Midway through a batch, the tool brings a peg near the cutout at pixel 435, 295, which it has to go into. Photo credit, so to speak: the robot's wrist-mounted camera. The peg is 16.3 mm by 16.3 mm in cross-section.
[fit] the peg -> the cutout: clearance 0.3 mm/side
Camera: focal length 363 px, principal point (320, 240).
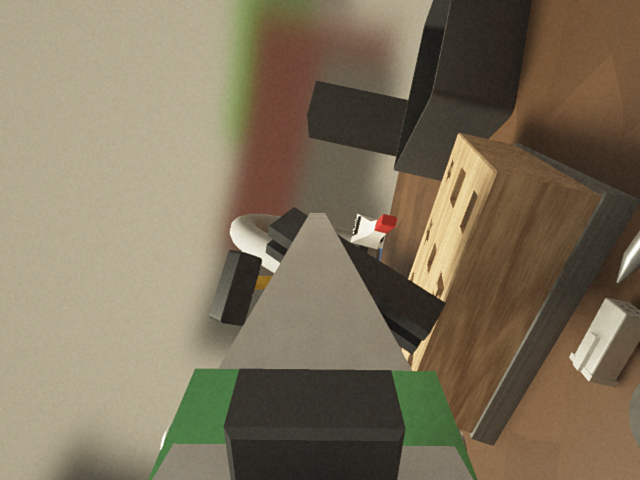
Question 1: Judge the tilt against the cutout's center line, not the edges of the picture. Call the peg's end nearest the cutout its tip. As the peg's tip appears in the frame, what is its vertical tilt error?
Tip tilted down
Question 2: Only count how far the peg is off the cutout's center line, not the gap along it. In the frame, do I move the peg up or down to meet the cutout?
up
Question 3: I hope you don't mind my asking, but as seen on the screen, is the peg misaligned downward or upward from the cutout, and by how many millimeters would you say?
Downward, 14 mm
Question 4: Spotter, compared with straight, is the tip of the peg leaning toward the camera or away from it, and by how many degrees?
Toward the camera, 8°
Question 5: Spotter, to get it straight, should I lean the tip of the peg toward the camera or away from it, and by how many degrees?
Away from the camera, 8°
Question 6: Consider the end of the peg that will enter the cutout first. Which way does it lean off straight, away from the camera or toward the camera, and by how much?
Toward the camera, 8°
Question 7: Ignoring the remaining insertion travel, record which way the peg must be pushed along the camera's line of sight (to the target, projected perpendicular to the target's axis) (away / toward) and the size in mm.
Away, 25 mm
